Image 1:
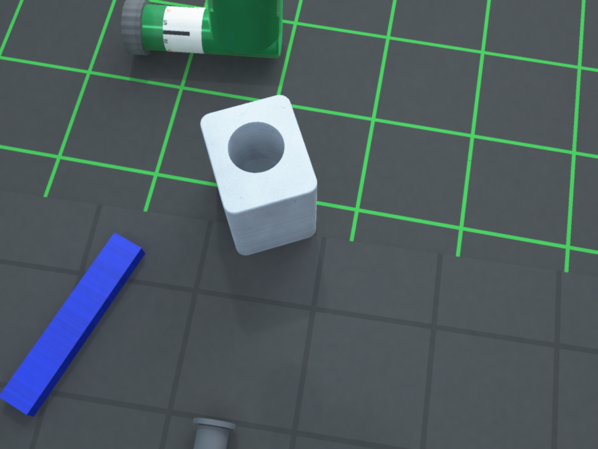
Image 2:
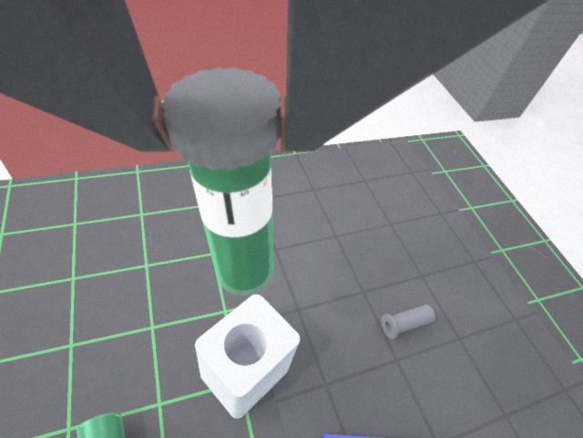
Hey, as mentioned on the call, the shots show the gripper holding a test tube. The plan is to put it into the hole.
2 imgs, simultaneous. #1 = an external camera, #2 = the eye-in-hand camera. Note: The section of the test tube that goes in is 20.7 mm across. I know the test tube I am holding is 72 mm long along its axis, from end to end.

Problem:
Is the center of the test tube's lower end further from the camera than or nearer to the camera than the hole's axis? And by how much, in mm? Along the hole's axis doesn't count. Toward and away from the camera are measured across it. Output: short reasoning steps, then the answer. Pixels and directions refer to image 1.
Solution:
Image 1: tip at (245, 27), hole at (256, 146)
Image 2: tip at (245, 271), hole at (245, 343)
Let g be the gap along the axis, d the offset away from image 1's camera, and s the offset to the right in image 1
s ≈ 2.3 mm
In image 1 it looks 34.2 mm out along the axis: 0.46 g + 0.89 d - 0.01 s = 34.2
In image 2 it looks 25.0 mm out along the axis: 0.34 g - 0.58 d + 0.74 s = 25.0
Solving: g = 71.3 mm, d = 1.6 mm
Final answer: 1.6 mm further
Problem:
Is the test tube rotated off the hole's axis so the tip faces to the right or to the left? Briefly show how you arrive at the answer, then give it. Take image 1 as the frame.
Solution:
Tip at (245, 27)
10 mm back along its center line: (244, 1)
If it were straight, that would be at (242, 4)
The difference has a component of 2.6 px to the right
At about 3.65 px/mm, that's 2.6 / 3.65 = 0.7 mm
Its rear end leans asin(0.7 / 10) = 4° that way, so its tip points to the left
Final answer: left
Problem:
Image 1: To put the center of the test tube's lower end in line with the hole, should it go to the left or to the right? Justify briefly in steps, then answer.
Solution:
Tip at (245, 27), hole at (256, 146)
Gap along the axis ≈ 71.0 mm
Pushed straight in, it lands at (261, 142)
Its miss has a component of 6.0 px to the right
Scale that way ≈ 2.61 px/mm
Offset = 6.0 / 2.61 = 2.3 mm
Final answer: left
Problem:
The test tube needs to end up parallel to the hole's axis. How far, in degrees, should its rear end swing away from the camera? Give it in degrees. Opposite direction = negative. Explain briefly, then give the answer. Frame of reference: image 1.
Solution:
If it were straight, the test tube would be seen about 37° from end-on
It's seen about 42° from end-on
Its rear end leans 42 - 37 = 5° further from the camera, so its tip points nearer to the camera
Final answer: -5
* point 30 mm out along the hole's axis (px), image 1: (249, 106)
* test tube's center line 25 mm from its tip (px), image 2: (239, 229)
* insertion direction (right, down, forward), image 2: [-0.13, 0.61, 0.78]
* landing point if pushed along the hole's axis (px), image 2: (240, 342)
